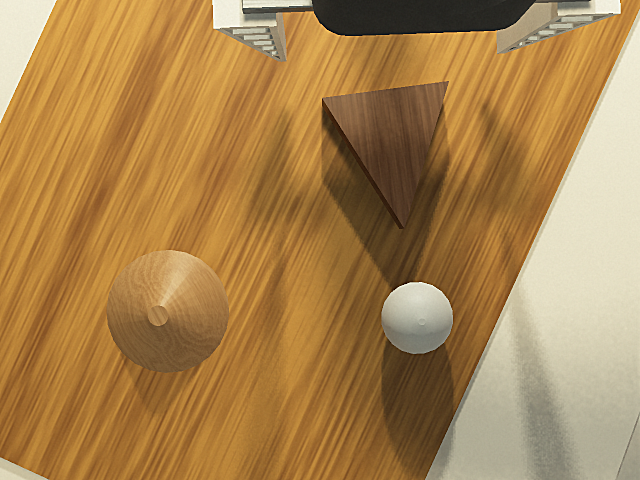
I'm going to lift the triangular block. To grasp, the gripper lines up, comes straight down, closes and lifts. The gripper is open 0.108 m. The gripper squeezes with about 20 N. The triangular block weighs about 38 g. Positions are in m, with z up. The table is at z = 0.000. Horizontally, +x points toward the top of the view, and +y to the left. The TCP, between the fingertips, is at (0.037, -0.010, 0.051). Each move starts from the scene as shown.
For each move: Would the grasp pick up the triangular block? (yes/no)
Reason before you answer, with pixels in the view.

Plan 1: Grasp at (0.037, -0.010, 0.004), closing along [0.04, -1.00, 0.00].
Open fingertips: (290, 72) and (476, 65)
Their height above the table: 0.004 m
Way in: clear.
Between the pads: nothing. They close 0.007 m to the side of it.
Answer: no

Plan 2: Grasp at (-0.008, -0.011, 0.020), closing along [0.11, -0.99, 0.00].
Open fingertips: (292, 152) and (485, 130)
Their height above the table: 0.020 m
Way in: clear.
The fingers overlap it by 0.003 m from their tips.
Width at the pads: 0.049 m
Once gripped, the pads press on it about 25° from head-on.
Weight: about 38 g
Center of mass: (389, 138), 0.002 m horizontally from the middle of where it's gripped
The pads can hold that.
Answer: yes

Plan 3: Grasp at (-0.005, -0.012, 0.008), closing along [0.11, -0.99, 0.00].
Open fingertips: (293, 149) and (480, 129)
Their height above the table: 0.008 m
Way in: clear.
The fingers overlap it by 0.015 m from their tips.
Width at the pads: 0.053 m
Once gripped, the pads press on it about 25° from head-on.
Weight: about 38 g
Center of mass: (389, 138), 0.000 m horizontally from the middle of where it's gripped
The pads can hold that.
Answer: yes

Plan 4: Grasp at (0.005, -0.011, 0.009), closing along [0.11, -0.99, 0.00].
Open fingertips: (291, 132) and (479, 112)
Their height above the table: 0.009 m
Way in: clear.
The fingers overlap it by 0.015 m from their tips.
Width at the pads: 0.062 m
Once gripped, the pads press on it about 25° from head-on.
Weight: about 38 g
Center of mass: (389, 138), 0.010 m horizontally from the middle of where it's gripped
The pads can hold that.
Answer: yes

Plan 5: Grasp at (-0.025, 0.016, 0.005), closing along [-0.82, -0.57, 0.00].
Open fingertips: (284, 98) and (391, 251)
Their height above the table: 0.005 m
Way in: clear.
Between the pads: nothing. They close 0.006 m to the side of it.
Answer: no
